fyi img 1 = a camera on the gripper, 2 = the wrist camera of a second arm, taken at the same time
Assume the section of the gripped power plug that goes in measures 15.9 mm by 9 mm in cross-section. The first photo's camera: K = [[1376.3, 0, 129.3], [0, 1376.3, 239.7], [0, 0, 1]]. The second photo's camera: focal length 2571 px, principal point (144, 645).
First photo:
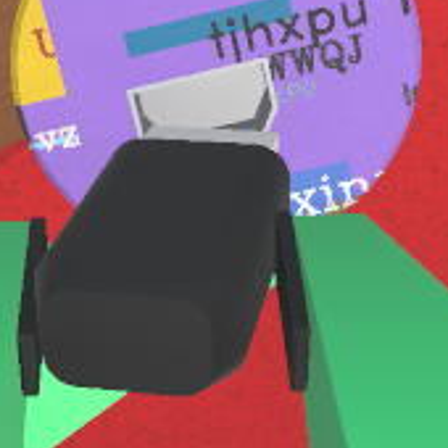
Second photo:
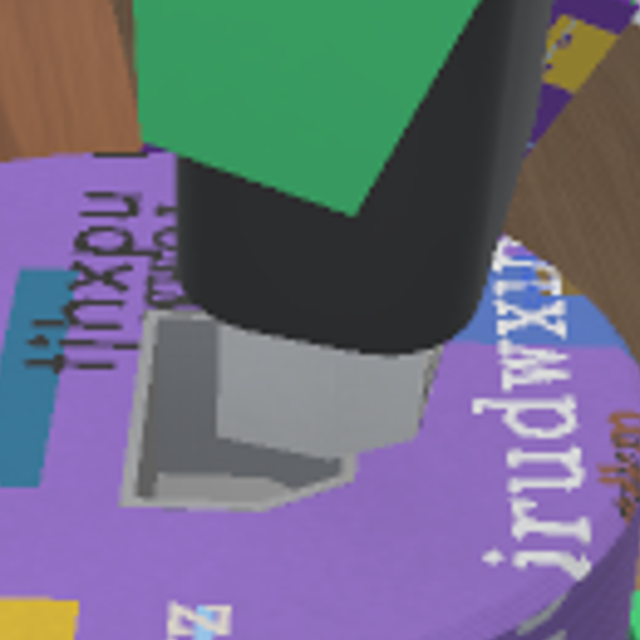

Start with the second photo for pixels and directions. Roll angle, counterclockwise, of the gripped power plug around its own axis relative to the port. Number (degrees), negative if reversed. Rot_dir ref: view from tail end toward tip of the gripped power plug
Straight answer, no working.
-12
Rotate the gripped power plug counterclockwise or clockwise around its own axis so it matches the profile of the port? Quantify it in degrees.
12° counterclockwise
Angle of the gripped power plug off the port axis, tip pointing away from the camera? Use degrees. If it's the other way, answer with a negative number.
14
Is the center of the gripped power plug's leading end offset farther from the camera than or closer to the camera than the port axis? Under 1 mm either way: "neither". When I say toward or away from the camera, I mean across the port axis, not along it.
neither
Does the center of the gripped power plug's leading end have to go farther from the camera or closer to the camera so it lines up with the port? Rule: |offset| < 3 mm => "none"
none
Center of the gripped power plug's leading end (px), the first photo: (215, 162)
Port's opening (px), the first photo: (206, 114)
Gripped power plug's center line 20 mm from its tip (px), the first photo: (182, 228)
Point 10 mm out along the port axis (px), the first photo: (209, 138)
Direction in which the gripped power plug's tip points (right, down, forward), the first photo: [0.24, -0.42, 0.88]
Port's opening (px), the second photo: (244, 407)
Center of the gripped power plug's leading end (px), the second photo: (349, 343)
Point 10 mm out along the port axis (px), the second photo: (248, 228)
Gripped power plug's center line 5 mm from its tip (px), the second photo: (355, 267)
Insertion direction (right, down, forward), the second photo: [0.00, 0.79, 0.61]
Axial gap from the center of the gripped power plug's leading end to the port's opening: 4 mm
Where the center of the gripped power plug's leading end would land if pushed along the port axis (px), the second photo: (345, 412)
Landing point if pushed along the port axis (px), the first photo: (213, 152)
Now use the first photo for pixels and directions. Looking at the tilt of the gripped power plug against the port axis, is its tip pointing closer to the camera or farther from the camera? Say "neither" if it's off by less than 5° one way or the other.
neither
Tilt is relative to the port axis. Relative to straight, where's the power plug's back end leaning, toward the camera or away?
It's leaning away from the camera.
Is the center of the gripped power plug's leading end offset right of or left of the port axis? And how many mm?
0 mm
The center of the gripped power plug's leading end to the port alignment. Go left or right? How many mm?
0 mm
